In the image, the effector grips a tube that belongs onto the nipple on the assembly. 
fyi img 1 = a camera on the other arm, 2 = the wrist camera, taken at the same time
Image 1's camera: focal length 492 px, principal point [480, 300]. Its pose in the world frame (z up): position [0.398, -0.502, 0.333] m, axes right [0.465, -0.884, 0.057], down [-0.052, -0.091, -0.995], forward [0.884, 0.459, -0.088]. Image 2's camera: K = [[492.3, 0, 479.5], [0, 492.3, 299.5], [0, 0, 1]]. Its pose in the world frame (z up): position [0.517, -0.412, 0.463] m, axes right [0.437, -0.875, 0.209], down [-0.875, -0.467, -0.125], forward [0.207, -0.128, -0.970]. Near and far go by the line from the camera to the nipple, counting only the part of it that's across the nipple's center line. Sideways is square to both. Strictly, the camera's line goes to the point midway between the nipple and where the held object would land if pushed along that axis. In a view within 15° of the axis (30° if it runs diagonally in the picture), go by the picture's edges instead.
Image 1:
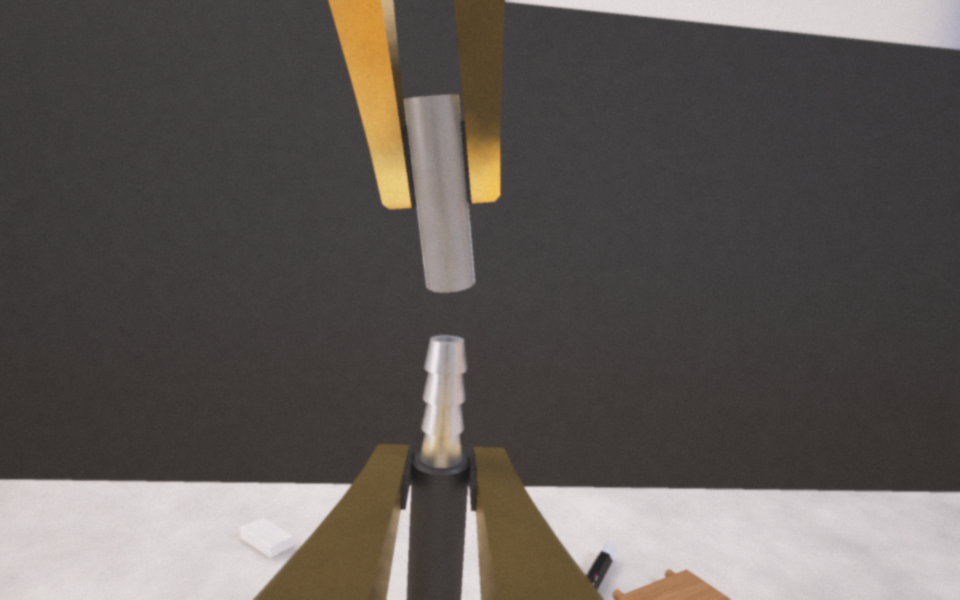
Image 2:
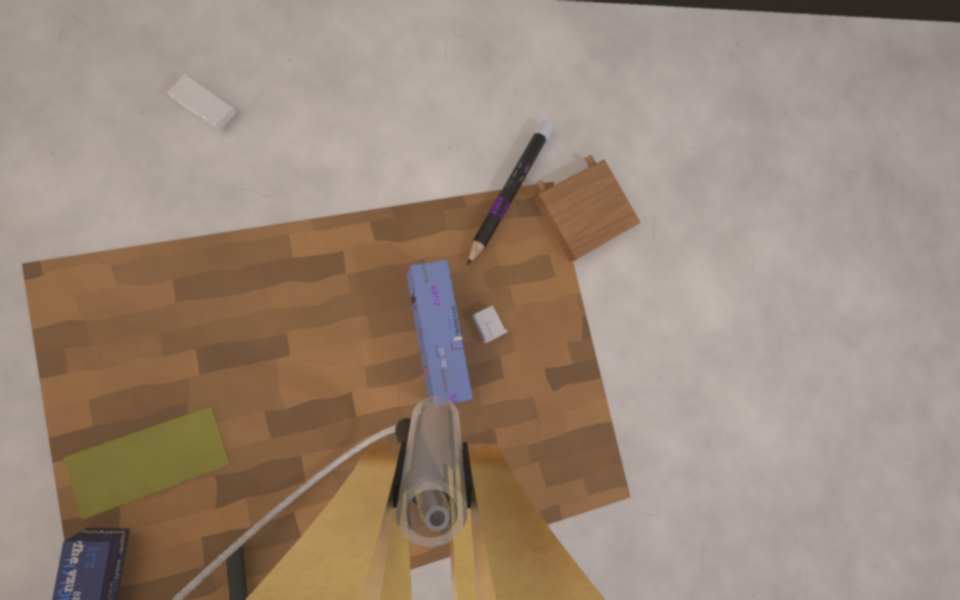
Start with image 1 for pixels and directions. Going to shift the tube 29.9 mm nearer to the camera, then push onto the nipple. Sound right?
Not yet. Tilt the tube's rear end 8° to the right and 11° further from the camera, pivoting on its leading end. Then make that move, and push it straight on.
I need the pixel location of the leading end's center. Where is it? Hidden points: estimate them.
[450, 284]
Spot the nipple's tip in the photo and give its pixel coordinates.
[447, 339]
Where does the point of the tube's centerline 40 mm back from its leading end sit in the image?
[434, 126]
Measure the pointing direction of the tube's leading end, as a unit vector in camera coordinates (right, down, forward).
[0.08, 0.94, 0.34]
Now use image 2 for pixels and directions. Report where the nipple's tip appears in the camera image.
[437, 518]
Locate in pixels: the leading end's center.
[435, 418]
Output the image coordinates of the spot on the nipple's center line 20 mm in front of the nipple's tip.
[447, 548]
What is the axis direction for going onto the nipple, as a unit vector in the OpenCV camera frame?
[-0.21, 0.06, 0.98]
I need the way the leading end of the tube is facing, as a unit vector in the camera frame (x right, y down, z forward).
[-0.08, -0.14, 0.99]
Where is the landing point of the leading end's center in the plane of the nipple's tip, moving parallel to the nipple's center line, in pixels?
[432, 413]
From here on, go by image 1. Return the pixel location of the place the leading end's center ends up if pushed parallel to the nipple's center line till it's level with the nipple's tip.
[449, 313]
